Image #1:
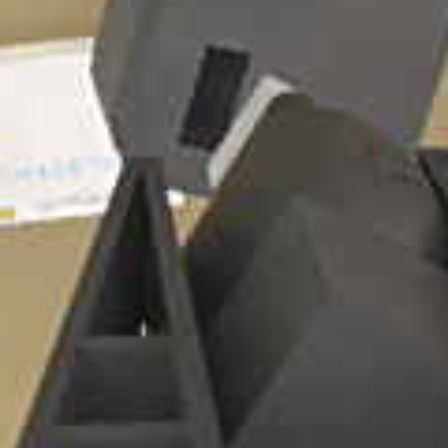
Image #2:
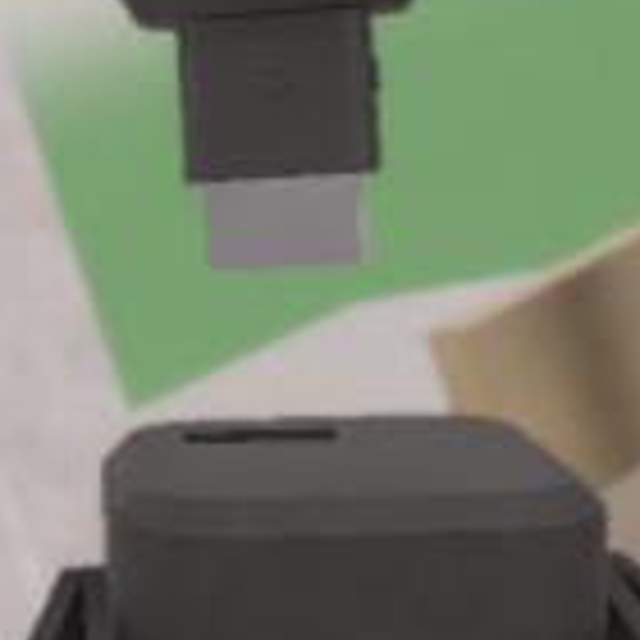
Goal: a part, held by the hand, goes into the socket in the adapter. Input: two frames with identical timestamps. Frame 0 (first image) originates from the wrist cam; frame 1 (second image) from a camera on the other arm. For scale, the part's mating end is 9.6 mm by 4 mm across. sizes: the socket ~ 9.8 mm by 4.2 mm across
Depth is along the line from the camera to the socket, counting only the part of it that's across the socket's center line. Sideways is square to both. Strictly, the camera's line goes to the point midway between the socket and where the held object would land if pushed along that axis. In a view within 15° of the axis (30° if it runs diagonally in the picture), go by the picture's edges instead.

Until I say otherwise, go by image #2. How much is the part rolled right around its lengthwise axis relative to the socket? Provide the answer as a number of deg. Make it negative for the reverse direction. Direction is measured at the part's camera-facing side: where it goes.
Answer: -14

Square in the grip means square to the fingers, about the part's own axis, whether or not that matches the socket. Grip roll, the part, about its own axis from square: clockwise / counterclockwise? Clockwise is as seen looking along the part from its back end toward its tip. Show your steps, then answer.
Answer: Across its tip, its midline runs from (216, 270) to (361, 262)
Square in the fingers, that would run from (220, 271) to (354, 262)
So it's rolled about 31° clockwise
=> Clockwise

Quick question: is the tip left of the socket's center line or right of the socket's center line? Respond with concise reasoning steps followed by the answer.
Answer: Tip at (288, 266), socket at (260, 435)
Gap along the axis ≈ 10.9 mm
Pushed straight in, it lands at (290, 437)
Its miss has a component of 29.8 px right
Scale that way ≈ 15.84 px/mm
Offset = 29.8 / 15.84 = 1.9 mm
=> Right
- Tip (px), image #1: (256, 130)
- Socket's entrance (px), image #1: (214, 99)
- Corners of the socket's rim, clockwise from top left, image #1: (207, 44), (251, 54), (221, 153), (177, 144)
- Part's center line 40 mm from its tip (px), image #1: (336, 385)
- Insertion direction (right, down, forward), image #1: [-0.11, -0.24, 0.97]
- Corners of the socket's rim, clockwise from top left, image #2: (181, 432), (333, 428), (342, 439), (186, 443)
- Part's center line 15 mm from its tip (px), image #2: (273, 28)
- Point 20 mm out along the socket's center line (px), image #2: (256, 120)
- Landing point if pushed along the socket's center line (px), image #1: (230, 83)
